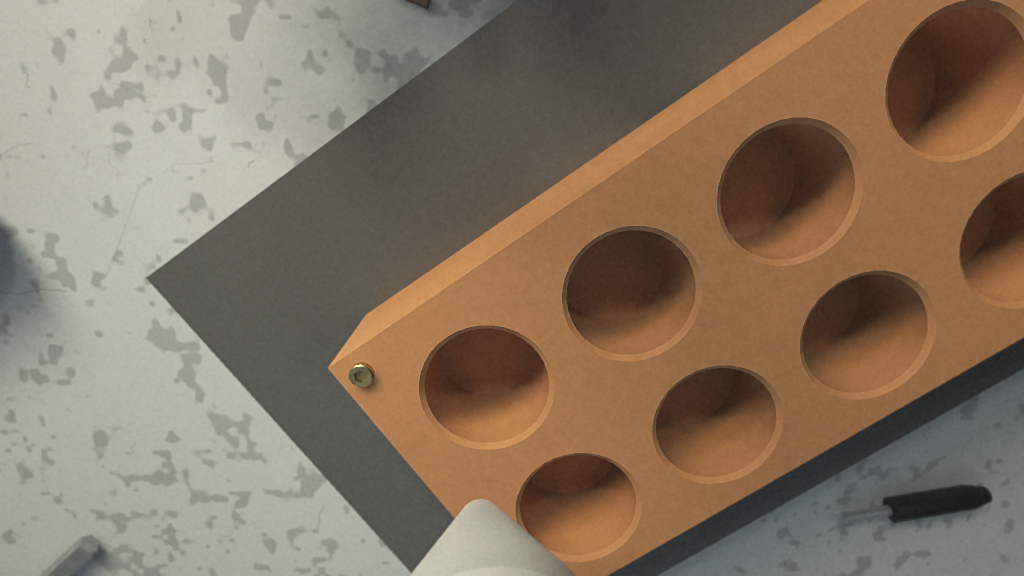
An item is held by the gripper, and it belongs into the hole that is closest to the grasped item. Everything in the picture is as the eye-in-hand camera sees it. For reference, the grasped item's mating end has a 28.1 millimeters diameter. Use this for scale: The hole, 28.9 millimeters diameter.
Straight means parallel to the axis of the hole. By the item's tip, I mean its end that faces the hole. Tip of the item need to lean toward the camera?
Yes
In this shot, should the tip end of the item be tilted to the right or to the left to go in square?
It should be tilted to the right.
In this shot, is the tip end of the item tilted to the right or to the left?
It's tilted to the left.
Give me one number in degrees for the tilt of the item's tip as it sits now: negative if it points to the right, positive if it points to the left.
+4.5°
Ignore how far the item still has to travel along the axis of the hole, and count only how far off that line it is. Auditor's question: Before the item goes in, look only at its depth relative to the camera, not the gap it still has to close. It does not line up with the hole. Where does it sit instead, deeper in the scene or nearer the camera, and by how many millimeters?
Deeper in the scene, 9 mm
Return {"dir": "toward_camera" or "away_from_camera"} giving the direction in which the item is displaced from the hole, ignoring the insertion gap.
{"dir": "away_from_camera"}
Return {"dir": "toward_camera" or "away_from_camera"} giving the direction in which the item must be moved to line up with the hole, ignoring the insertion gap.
{"dir": "toward_camera"}
